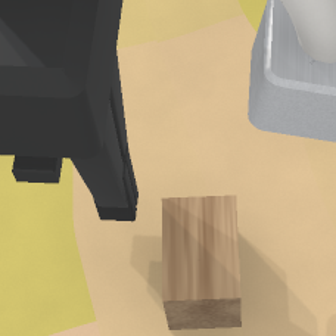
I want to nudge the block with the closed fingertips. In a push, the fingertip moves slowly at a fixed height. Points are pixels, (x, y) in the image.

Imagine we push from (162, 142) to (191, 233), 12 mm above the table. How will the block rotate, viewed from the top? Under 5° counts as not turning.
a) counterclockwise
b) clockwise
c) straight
c
